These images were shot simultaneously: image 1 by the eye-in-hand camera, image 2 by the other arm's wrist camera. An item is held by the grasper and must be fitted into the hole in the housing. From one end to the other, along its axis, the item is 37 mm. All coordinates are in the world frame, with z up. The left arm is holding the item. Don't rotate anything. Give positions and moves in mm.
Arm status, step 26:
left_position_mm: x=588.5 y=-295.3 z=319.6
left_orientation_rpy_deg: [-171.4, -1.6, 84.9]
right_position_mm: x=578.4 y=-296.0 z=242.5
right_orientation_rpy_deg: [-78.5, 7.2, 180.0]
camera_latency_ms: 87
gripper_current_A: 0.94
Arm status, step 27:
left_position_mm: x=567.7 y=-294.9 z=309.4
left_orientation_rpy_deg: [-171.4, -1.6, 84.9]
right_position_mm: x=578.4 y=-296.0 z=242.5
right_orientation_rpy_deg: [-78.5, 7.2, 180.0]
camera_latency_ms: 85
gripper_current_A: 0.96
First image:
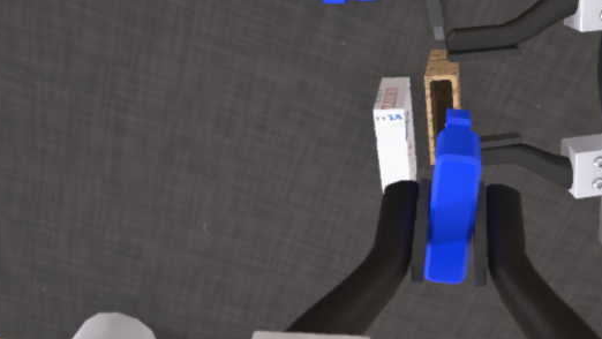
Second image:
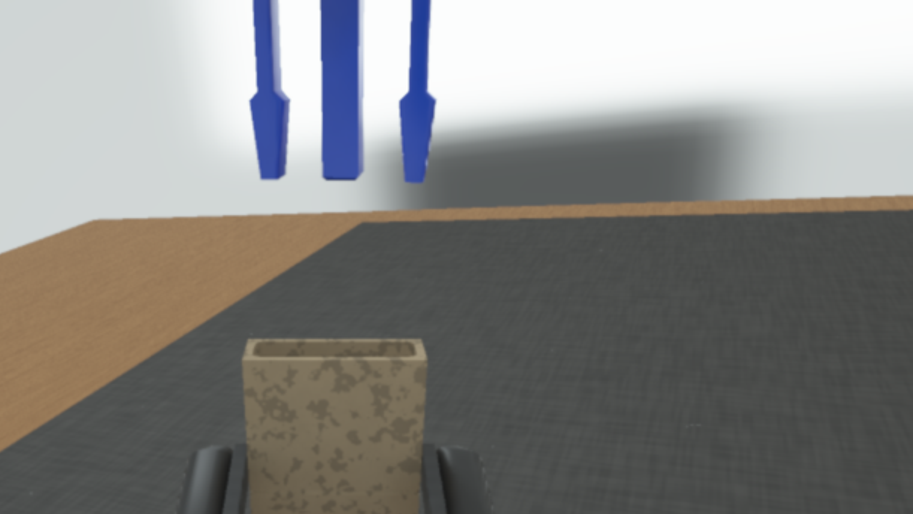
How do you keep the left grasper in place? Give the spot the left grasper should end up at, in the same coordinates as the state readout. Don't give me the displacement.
x=567.7 y=-294.9 z=309.4
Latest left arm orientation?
[-171.4, -1.6, 84.9]
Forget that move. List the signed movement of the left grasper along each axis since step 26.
x=-20.8 y=0.4 z=-10.2
